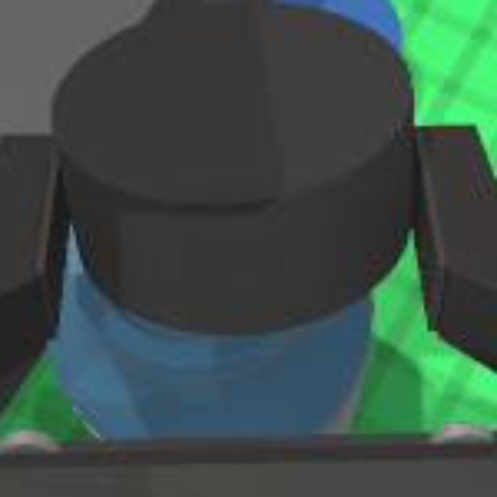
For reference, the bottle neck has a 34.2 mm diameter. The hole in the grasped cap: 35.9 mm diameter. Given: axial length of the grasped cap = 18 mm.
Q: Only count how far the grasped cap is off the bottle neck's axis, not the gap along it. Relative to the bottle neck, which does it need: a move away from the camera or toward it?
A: away
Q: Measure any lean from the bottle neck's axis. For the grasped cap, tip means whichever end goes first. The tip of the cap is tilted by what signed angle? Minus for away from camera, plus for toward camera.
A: +29.8°
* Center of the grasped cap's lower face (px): (243, 219)
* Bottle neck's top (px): (193, 239)
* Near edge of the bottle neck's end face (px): (212, 360)
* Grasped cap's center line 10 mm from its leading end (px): (236, 151)
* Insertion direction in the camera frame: [0.05, 0.37, 0.93]
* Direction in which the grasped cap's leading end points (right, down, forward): [0.08, 0.78, 0.62]
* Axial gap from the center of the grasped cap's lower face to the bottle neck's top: 14.4 mm
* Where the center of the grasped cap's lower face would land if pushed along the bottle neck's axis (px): (247, 259)
